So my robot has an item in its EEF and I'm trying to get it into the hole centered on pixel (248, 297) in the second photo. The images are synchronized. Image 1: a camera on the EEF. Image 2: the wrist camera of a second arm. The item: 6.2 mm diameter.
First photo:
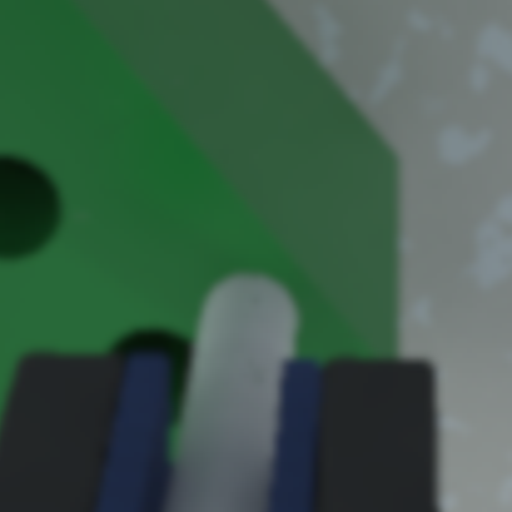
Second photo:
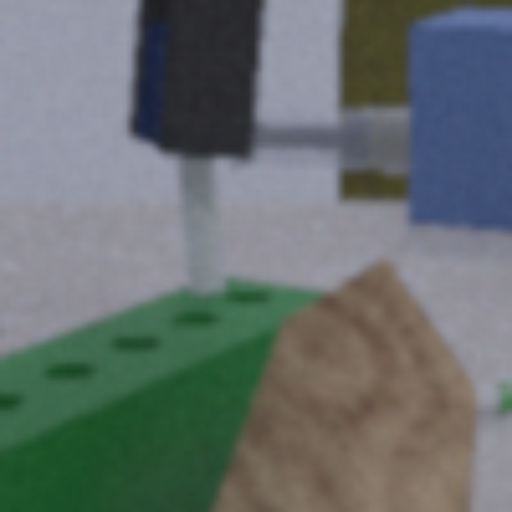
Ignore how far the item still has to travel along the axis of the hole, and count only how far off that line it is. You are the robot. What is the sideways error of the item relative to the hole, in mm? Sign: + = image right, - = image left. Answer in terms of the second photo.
-6.7 mm

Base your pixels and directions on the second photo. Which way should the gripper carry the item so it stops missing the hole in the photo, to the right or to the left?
It should carry it to the right.

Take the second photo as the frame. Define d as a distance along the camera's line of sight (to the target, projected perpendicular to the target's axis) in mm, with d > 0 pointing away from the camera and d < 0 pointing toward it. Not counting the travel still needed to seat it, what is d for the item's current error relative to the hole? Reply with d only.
4.6

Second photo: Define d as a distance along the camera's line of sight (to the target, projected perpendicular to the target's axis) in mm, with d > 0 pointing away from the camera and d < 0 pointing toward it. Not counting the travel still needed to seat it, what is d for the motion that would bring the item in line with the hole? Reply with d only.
-4.6

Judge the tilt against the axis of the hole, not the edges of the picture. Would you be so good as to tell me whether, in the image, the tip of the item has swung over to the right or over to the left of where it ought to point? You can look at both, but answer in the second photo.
It has swung 5° over to the right.
